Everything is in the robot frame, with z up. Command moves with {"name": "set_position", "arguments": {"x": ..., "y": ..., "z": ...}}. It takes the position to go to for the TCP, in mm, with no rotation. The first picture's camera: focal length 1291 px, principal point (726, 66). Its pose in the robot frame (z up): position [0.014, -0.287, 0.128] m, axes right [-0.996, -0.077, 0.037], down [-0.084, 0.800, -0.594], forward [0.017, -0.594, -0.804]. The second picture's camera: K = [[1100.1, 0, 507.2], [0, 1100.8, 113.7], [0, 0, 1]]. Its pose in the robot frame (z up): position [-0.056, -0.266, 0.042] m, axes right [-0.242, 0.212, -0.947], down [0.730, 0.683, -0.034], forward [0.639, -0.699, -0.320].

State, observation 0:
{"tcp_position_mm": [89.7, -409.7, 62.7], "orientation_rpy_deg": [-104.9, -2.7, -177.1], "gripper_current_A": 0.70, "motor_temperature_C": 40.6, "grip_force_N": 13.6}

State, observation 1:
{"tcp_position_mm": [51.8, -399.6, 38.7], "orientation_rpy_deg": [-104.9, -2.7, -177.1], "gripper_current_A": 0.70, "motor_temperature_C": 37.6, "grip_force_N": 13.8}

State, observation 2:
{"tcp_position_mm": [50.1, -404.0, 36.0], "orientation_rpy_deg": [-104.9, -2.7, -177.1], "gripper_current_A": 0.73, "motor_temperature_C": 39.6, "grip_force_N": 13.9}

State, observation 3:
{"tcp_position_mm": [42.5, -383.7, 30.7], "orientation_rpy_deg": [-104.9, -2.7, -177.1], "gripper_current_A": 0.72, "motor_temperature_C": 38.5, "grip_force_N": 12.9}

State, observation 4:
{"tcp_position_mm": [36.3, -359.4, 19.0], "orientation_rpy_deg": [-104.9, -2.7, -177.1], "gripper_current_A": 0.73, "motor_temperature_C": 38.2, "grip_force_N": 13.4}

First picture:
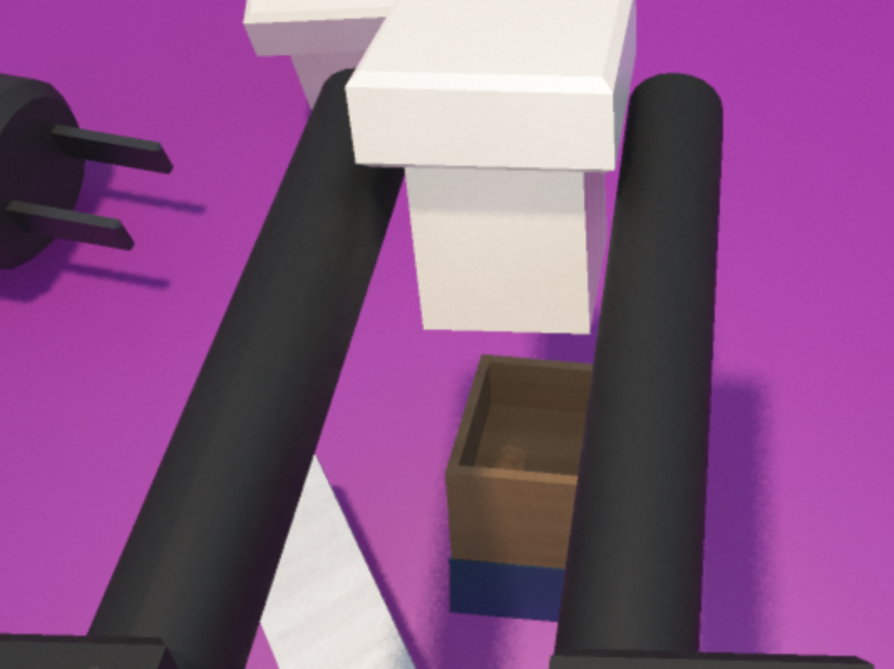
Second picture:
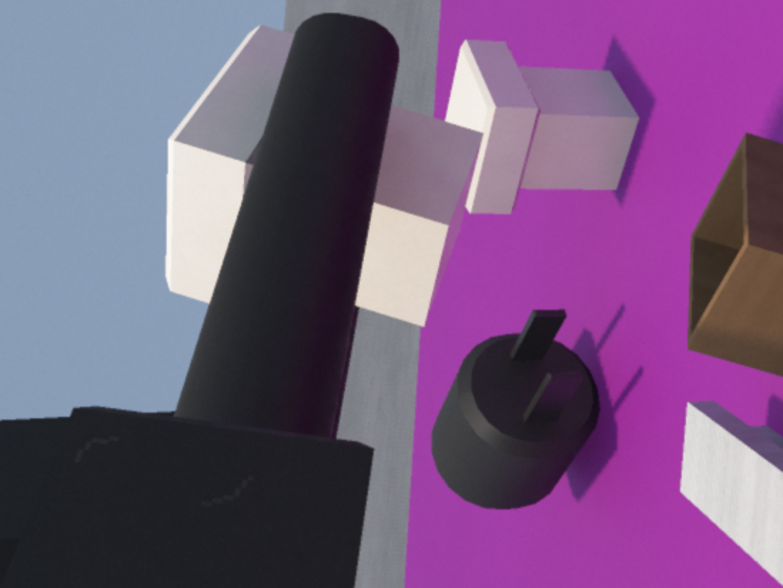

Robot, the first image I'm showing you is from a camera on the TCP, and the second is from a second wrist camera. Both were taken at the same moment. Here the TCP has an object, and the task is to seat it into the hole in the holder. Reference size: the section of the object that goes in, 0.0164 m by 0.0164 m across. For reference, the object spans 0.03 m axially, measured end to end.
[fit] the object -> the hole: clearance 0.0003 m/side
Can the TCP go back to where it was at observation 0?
{"name": "set_position", "arguments": {"x": 89.7, "y": -409.7, "z": 62.7}}

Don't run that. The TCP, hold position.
{"name": "set_position", "arguments": {"x": 36.3, "y": -359.4, "z": 19.0}}
